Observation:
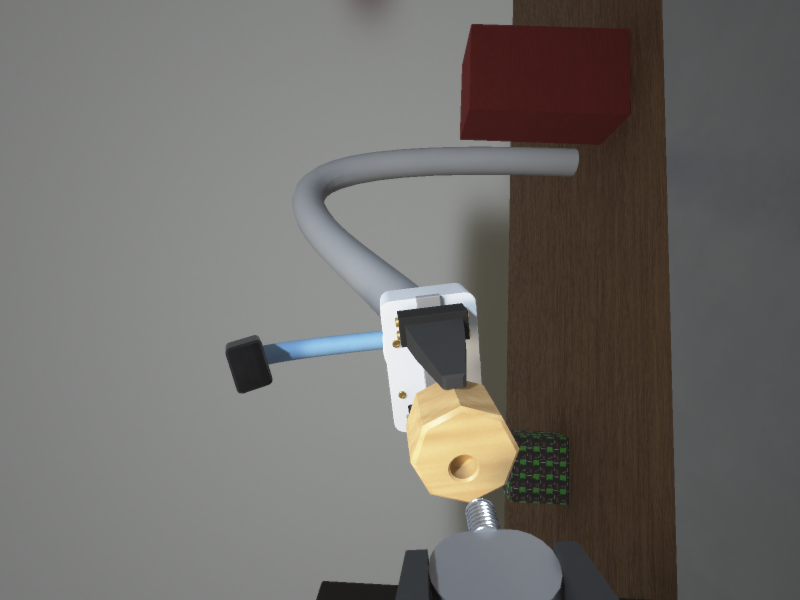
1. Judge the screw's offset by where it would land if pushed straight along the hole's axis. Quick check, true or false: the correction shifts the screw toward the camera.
False

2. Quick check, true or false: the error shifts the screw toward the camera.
True

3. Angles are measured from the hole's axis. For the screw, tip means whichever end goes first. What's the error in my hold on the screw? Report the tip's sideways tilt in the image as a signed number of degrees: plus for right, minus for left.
5°

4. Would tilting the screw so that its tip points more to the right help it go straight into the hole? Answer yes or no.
no

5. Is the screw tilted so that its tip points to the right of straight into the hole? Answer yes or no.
yes
